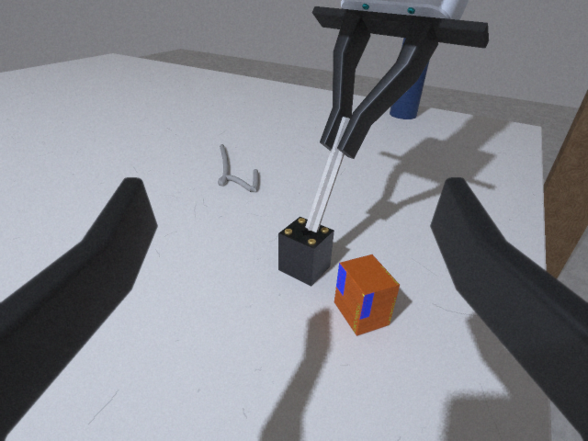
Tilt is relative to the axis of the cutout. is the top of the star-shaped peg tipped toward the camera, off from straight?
no
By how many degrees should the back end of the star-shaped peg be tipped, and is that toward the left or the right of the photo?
14°, toward the left.
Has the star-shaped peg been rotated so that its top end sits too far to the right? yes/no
yes
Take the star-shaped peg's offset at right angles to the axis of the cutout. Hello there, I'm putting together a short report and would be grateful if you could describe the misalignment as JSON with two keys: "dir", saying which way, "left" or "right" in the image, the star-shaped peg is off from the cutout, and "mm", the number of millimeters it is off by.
{"dir": "right", "mm": 3.5}
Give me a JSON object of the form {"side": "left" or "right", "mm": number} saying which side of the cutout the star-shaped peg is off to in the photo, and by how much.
{"side": "right", "mm": 3.5}
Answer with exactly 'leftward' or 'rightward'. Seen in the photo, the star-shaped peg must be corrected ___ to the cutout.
leftward
